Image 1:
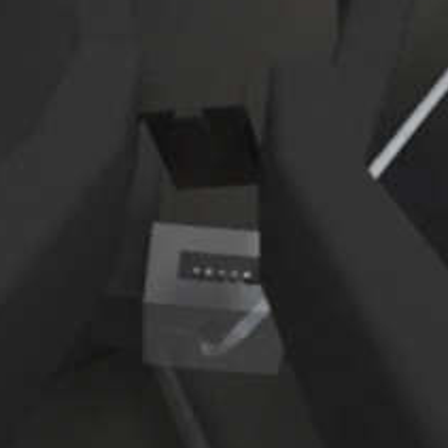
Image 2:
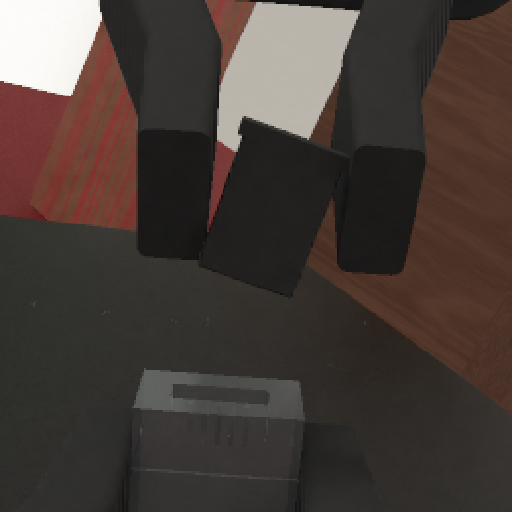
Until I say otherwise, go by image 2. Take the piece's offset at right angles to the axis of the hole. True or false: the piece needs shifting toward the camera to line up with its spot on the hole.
False
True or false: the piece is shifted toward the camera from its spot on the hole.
True
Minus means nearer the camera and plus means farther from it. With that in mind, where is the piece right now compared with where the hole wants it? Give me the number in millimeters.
-5.1 mm
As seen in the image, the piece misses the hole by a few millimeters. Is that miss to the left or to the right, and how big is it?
To the right, 2.0 mm
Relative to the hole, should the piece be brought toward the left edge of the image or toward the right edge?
It should be brought toward the left edge.
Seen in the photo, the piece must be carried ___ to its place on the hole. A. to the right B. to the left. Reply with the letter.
B
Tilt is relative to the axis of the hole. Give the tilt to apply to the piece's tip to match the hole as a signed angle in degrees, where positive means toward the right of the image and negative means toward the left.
+16°
